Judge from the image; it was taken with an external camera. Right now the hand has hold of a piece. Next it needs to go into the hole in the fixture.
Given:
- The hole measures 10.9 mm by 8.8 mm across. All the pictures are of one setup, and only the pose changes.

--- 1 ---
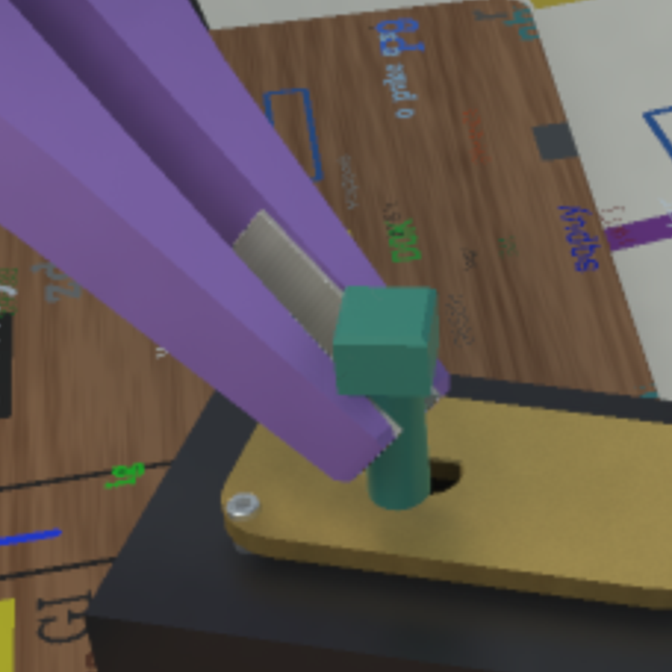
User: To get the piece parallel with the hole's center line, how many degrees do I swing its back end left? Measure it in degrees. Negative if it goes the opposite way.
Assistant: 1.9
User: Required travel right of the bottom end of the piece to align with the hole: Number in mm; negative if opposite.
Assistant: 5.1
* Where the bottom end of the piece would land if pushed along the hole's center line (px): (403, 523)
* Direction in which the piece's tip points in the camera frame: [-0.04, 0.79, 0.61]
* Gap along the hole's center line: 6.7 mm

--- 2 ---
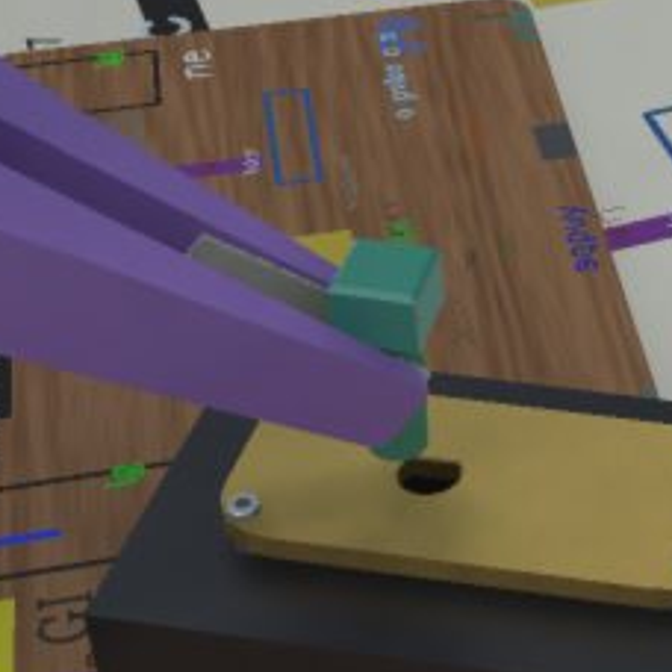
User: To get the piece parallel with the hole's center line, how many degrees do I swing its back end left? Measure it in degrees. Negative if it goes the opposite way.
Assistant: 1.8
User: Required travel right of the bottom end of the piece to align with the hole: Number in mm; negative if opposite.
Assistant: 4.4
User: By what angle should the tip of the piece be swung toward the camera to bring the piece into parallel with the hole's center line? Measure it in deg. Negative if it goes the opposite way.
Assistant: 1.2
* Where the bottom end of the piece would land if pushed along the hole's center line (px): (403, 478)
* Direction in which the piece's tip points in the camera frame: [-0.04, 0.78, 0.62]
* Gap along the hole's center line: 7.6 mm

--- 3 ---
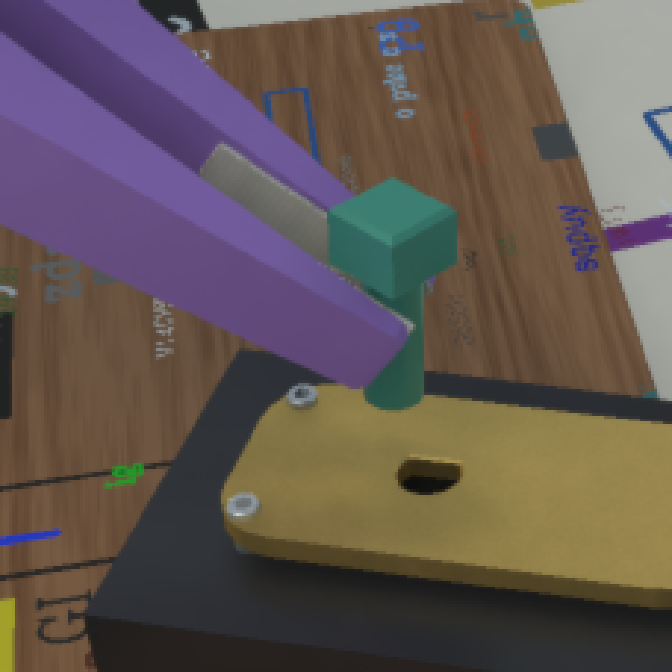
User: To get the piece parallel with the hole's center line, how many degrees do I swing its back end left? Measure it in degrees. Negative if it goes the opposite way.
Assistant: 5.2
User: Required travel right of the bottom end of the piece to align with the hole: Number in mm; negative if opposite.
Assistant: 4.2
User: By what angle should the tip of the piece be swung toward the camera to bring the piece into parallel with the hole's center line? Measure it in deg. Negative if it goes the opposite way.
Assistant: -1.6
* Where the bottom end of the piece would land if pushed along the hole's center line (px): (401, 459)
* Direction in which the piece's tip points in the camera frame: [-0.09, 0.81, 0.57]
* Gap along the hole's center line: 14.2 mm

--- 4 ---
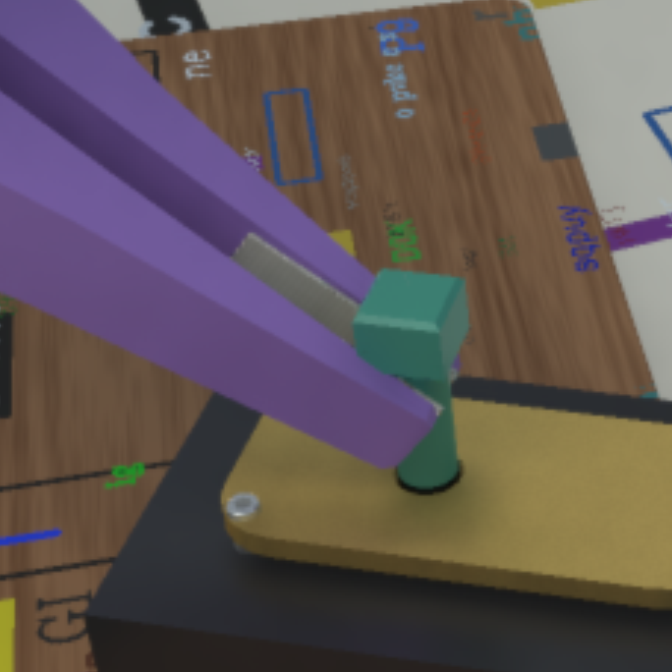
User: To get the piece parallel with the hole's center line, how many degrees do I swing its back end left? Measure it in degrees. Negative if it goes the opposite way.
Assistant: 0.0
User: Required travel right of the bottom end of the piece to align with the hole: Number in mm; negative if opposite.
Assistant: 0.0
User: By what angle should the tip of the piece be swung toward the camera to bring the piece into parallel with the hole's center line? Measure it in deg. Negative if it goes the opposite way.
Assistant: 0.0
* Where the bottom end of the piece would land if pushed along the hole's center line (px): (428, 471)
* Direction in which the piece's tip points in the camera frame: [-0.01, 0.79, 0.61]
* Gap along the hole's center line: 0.1 mm

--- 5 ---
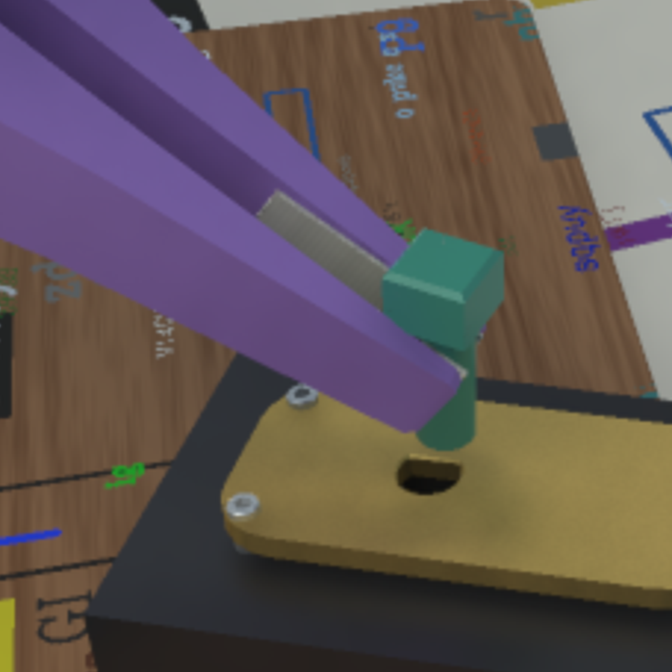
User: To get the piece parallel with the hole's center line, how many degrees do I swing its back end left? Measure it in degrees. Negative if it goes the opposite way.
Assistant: 3.7
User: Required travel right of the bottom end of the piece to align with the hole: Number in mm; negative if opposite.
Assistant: -3.5
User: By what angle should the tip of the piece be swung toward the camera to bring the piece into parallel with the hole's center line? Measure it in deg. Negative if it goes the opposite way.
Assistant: 2.9
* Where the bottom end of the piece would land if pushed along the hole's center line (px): (449, 462)
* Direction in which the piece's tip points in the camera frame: [-0.08, 0.76, 0.64]
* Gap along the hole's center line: 6.5 mm
